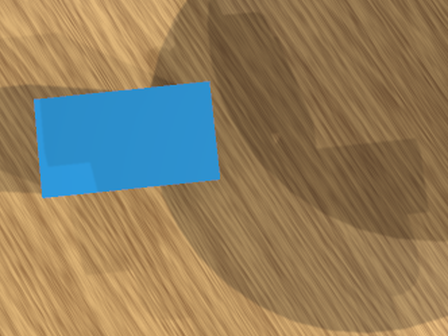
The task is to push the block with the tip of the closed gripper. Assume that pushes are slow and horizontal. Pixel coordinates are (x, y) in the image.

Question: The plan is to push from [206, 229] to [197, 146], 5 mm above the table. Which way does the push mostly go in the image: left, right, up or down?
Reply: up

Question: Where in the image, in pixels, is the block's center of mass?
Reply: [131, 142]

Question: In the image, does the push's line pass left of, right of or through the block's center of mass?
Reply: Right of it

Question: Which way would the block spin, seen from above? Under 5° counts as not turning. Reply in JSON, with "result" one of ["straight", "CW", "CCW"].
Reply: {"result": "CCW"}
